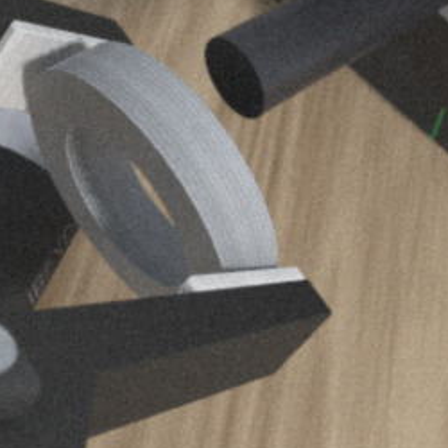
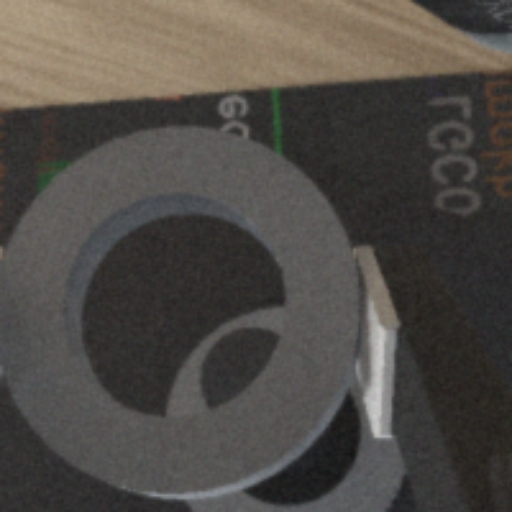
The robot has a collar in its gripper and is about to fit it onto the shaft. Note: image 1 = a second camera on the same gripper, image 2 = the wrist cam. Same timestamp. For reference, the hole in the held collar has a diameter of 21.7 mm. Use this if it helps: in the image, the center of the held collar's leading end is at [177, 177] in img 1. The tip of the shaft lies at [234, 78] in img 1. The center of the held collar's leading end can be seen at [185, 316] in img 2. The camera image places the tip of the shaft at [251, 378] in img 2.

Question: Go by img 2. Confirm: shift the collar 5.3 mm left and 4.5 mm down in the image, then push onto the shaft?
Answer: Not yet. That move goes the wrong way. Shift the collar 5.3 mm right and 4.5 mm down in the image. Then slide it straight on.
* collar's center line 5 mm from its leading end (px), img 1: [143, 198]
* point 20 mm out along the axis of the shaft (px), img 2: [230, 348]
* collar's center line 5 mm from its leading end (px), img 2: [177, 307]
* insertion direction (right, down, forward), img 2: [0.15, 0.32, 0.93]
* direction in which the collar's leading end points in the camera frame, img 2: [0.17, 0.32, 0.93]
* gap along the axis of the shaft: 12.9 mm
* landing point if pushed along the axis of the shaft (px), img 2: [202, 338]
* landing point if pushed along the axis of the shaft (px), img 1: [258, 128]
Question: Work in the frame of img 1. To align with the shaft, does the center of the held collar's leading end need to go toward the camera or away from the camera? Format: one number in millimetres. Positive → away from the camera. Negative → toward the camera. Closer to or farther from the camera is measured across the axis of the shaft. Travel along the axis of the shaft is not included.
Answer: -1.2
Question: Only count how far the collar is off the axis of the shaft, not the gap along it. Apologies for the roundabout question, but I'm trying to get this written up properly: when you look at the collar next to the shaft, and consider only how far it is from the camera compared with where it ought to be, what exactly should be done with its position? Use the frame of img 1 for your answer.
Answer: Move it closer to the camera
